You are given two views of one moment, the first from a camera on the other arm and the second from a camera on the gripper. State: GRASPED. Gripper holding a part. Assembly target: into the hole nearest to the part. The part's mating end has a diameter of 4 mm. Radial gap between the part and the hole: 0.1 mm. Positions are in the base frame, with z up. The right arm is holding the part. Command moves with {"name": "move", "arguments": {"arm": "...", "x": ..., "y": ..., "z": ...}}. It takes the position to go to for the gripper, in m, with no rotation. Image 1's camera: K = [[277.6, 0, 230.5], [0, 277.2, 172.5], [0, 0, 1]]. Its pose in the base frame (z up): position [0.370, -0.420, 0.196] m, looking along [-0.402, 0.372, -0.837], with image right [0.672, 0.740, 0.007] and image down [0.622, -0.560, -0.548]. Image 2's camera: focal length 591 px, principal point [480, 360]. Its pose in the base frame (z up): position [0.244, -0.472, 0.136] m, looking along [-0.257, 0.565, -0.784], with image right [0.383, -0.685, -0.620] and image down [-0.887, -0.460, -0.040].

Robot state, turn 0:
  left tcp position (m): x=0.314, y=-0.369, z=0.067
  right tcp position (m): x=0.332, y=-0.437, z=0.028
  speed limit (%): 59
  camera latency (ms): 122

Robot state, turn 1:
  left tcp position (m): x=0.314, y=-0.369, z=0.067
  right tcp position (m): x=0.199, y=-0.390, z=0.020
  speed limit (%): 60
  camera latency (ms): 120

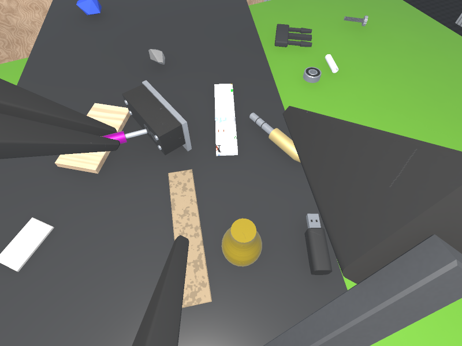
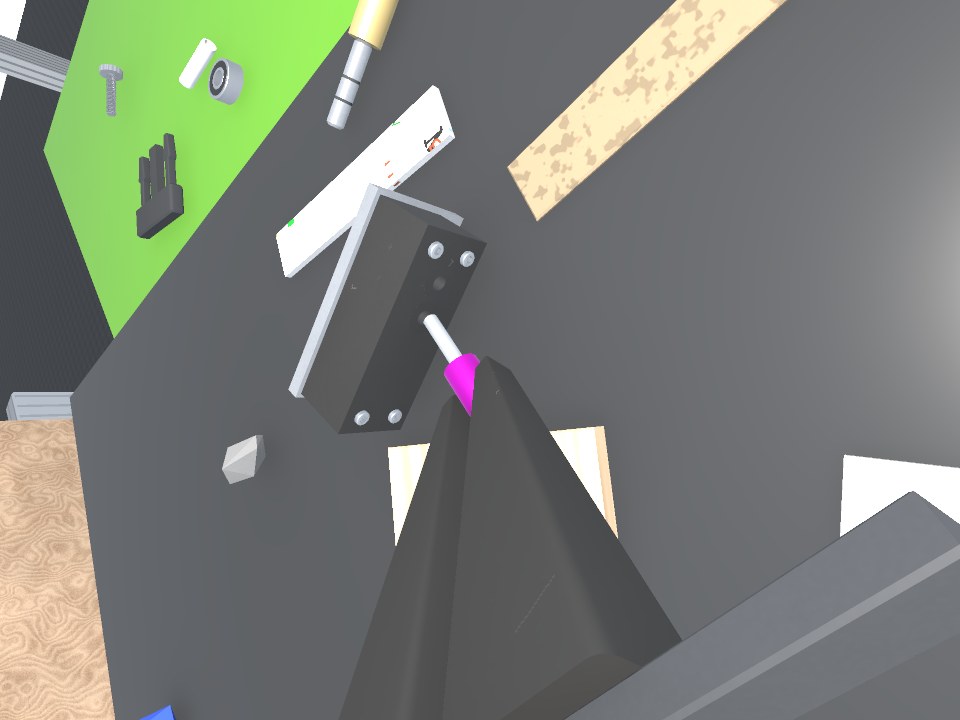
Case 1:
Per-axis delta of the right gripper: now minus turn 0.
x=-0.133, y=0.047, z=-0.008
